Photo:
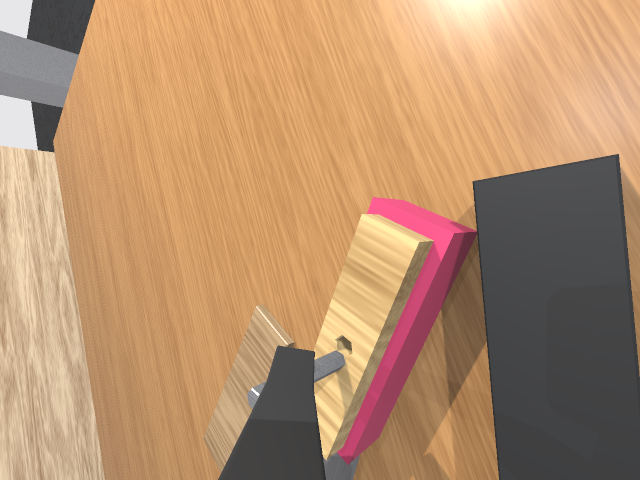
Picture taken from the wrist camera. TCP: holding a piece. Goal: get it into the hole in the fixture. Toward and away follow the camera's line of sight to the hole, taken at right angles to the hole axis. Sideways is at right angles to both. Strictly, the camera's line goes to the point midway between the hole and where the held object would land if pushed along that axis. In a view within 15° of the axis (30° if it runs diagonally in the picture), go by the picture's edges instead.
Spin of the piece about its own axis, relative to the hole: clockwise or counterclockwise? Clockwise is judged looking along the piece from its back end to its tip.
Counterclockwise
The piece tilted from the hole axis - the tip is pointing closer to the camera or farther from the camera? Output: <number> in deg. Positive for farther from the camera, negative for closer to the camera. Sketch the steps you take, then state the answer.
If it were straight, the piece would be seen about 44° from end-on
It's seen about 44° from end-on
Its back end leans 44 - 44 = 0°
=> 0
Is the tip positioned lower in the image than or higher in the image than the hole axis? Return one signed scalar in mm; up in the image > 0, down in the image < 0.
-2.7
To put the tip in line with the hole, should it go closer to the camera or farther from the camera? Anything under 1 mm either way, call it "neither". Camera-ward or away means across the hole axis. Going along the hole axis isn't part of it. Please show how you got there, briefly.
Tip at (339,359), hole at (343,347)
Gap along the axis ≈ 0.2 mm
Pushed straight in, it lands at (339,359)
Its miss has a component of 8.4 px farther from the camera
Scale that way ≈ 2.31 px/mm
Offset = 8.4 / 2.31 = 3.6 mm
=> Closer
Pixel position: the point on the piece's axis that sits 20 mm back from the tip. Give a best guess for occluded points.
(293,381)
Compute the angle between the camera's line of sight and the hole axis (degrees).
43
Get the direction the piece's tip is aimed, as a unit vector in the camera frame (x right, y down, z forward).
[0.67, -0.05, 0.74]
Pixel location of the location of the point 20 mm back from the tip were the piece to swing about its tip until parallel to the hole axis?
(293,381)
